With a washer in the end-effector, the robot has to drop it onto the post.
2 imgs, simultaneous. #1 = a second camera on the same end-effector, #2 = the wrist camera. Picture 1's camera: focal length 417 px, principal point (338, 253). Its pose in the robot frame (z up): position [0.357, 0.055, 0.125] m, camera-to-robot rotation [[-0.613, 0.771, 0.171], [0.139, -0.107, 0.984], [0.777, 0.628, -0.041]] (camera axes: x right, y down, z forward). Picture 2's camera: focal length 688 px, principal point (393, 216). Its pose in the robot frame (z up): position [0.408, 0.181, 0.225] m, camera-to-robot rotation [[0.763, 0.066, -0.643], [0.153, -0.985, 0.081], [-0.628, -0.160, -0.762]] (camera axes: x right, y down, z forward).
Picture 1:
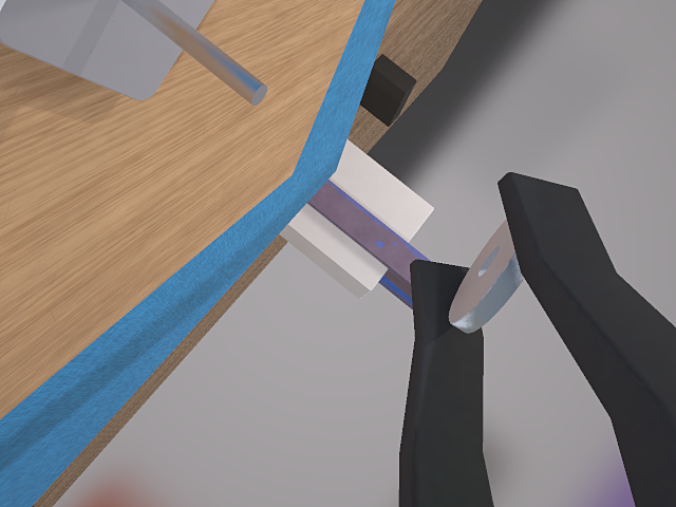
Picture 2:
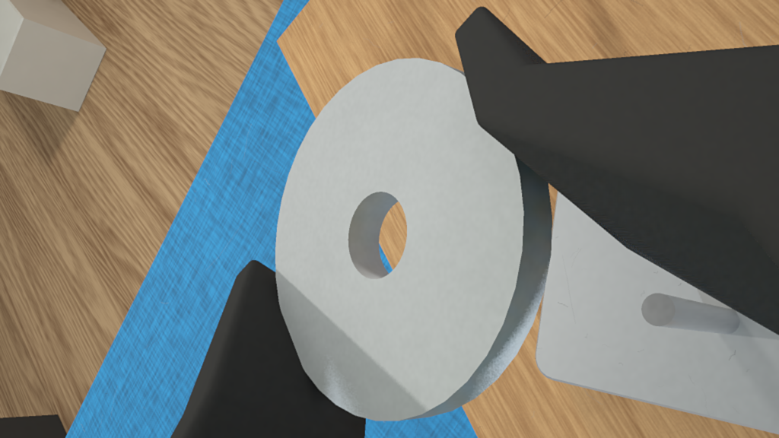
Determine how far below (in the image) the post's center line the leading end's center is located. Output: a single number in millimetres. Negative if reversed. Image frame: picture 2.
-3.4

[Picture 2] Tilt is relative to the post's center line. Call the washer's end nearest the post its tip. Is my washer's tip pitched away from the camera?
No.

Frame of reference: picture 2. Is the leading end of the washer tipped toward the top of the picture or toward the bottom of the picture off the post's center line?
up

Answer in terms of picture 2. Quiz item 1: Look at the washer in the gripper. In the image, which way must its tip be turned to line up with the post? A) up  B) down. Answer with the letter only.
B

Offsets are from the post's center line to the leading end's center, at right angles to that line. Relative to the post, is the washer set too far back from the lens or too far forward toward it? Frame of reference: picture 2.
Too far back from the lens, 4.0 mm.

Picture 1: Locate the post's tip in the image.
(259, 95)

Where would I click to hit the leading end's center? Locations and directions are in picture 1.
(488, 261)

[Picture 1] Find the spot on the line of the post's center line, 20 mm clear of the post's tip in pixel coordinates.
(310, 136)

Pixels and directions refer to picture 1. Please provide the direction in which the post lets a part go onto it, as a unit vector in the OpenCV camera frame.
[-0.78, -0.63, 0.04]

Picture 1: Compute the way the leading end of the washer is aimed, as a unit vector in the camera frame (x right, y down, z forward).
[-0.84, -0.53, 0.11]

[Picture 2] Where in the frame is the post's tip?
(658, 309)

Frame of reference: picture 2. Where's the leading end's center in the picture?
(407, 239)

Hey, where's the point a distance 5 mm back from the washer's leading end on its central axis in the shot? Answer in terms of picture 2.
(378, 235)

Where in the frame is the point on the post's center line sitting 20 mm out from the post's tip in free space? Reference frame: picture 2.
(623, 303)

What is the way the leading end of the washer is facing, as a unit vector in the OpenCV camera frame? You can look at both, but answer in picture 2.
[0.73, 0.11, 0.68]

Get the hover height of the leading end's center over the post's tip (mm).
85.5

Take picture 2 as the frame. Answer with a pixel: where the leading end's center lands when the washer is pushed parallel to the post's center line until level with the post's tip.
(642, 291)

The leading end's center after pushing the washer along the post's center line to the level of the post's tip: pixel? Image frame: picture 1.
(270, 88)

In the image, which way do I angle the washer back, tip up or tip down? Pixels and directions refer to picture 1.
Tip up

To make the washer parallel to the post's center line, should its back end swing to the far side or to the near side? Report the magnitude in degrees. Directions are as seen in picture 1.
3 degrees to the far side
